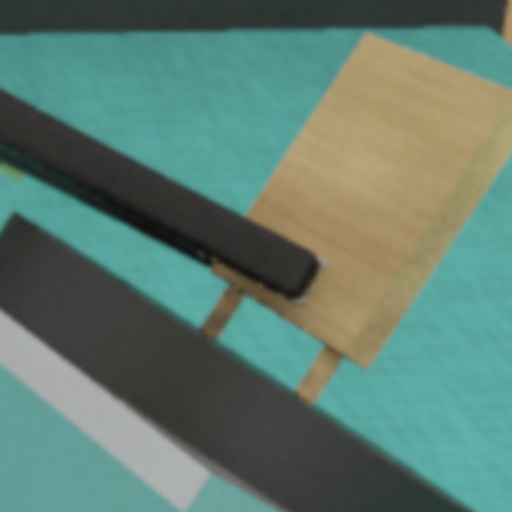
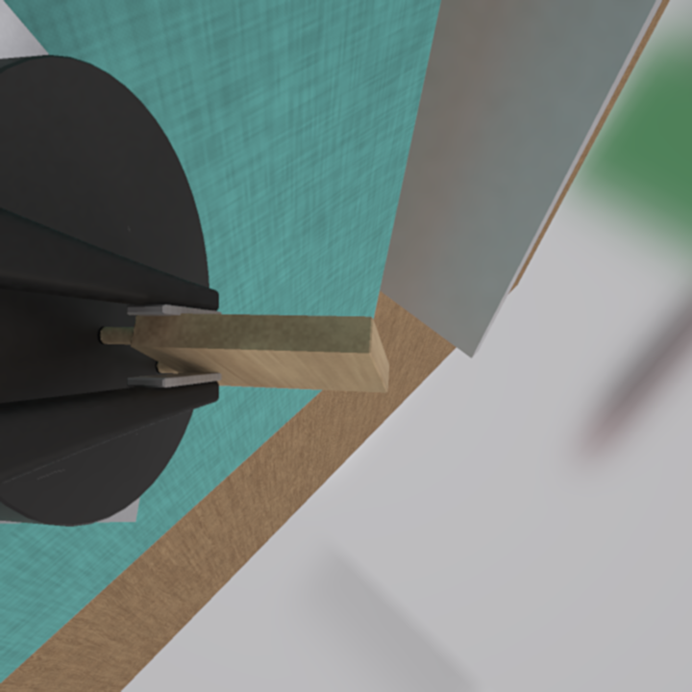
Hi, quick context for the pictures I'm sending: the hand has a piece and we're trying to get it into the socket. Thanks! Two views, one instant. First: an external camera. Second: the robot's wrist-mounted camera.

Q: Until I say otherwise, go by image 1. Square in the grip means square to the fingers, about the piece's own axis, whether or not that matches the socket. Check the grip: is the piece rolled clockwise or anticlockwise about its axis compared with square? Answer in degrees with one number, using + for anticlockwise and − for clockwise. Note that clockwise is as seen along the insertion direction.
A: -17
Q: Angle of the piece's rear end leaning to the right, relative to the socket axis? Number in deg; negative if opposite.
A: 0
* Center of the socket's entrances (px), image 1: (252, 367)
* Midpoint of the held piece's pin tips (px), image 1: (253, 366)
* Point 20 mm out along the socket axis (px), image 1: (306, 285)
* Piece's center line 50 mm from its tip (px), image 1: (388, 162)
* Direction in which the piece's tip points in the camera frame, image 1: [-0.54, 0.84, 0.03]
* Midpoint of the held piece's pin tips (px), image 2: (134, 351)
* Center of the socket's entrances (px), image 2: (133, 351)
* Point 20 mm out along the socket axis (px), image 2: (197, 353)
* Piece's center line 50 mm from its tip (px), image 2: (300, 356)
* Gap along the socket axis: 0.0002 m
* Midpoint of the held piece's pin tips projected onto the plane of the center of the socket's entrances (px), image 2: (133, 351)
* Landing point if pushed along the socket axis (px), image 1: (252, 367)
